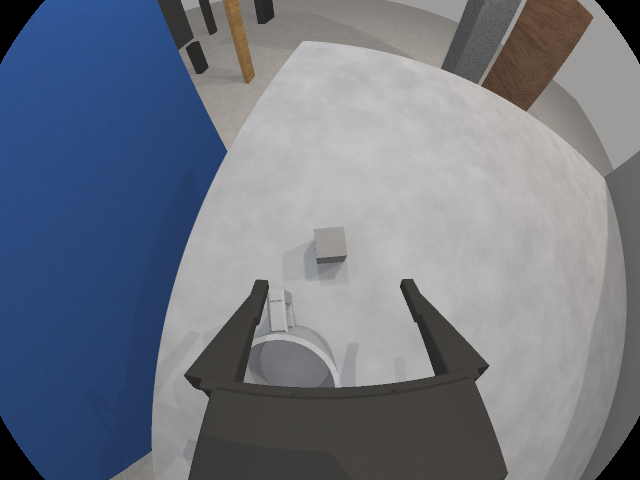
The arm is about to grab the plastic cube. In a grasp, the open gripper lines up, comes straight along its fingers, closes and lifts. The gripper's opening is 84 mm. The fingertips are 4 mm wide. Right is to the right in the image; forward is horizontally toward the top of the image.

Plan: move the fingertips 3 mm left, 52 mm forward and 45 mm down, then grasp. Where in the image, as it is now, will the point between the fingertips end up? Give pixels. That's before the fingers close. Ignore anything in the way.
(328, 229)

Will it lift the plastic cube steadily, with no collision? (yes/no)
yes
